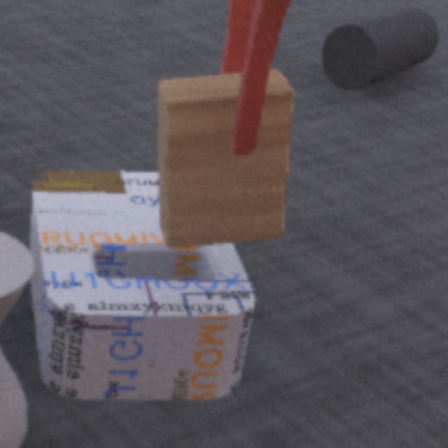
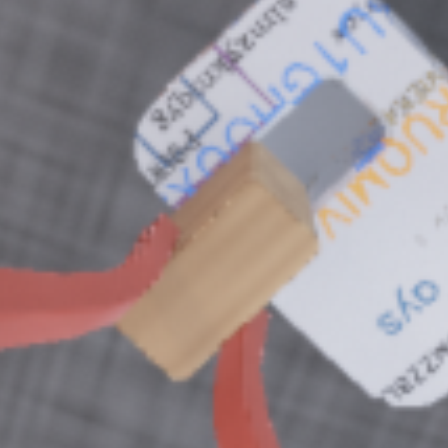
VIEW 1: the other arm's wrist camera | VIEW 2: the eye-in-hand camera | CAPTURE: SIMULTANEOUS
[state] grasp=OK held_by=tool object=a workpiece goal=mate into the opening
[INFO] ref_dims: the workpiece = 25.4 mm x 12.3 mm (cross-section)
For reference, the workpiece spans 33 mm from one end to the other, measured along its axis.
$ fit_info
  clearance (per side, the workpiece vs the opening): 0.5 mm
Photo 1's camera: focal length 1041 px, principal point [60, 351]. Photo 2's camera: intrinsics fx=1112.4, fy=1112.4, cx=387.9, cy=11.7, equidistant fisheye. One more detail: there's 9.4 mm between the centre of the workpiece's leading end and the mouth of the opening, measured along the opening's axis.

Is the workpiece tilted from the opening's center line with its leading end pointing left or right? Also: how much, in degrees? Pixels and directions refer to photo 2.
4 degrees left

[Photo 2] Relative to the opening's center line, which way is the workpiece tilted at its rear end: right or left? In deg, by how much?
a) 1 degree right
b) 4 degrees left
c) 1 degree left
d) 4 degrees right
d
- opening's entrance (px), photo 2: [300, 160]
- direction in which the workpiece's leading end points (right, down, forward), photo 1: [0.06, 0.81, 0.58]

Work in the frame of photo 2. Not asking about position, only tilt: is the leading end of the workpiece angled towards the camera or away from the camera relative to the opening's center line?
away
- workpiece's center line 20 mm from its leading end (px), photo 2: [218, 256]
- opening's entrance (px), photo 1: [153, 261]
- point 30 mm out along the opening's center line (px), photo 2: [290, 219]
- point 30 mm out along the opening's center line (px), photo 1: [170, 135]
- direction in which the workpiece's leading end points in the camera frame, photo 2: [-0.12, -0.04, 0.99]
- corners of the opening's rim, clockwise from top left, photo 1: [91, 245], [205, 246], [217, 277], [98, 276]
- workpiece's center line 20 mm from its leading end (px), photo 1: [222, 145]

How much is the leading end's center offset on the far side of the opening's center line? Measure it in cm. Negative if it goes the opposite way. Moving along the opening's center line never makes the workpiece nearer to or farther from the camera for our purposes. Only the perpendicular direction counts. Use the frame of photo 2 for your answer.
1.00
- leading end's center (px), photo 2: [221, 222]
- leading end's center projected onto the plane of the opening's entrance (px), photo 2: [228, 204]
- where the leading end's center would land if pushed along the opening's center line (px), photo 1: [213, 267]
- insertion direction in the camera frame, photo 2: [-0.03, -0.12, 0.99]
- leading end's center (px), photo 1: [220, 230]

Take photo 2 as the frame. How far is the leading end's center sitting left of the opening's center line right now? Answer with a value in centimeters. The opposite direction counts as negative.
0.90

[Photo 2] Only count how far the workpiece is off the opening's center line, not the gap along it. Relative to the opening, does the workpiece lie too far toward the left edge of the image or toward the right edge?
It lies too far toward the left edge.
